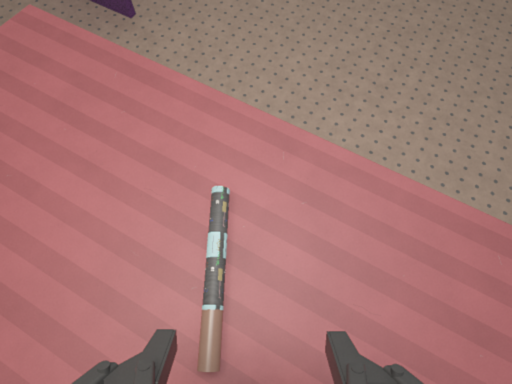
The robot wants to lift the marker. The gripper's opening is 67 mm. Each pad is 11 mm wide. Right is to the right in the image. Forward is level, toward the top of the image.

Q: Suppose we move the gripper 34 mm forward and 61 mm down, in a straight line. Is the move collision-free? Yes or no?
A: Yes

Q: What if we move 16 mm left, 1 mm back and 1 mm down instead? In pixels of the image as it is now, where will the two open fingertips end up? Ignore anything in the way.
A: (142, 341) and (290, 342)

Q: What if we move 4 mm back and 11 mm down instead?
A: (181, 348) and (321, 349)
